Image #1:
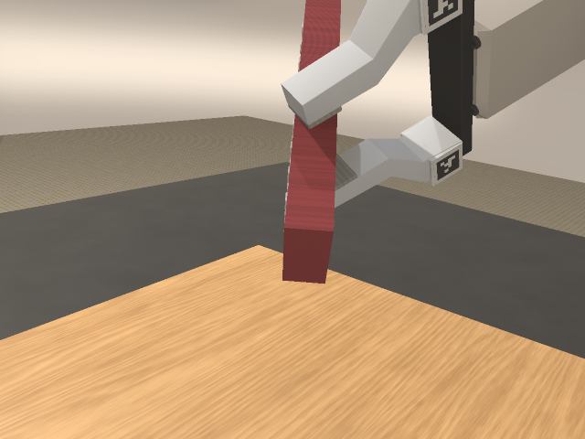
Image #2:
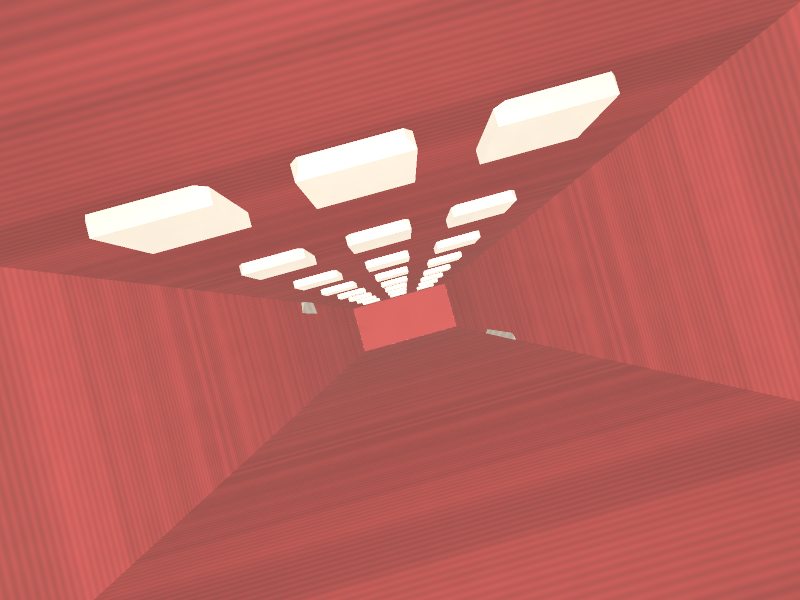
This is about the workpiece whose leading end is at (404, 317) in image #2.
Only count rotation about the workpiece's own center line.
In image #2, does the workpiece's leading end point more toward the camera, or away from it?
Away
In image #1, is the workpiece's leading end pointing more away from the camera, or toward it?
Toward
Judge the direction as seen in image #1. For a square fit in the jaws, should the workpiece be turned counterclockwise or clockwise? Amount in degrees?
Counterclockwise, 15 degrees
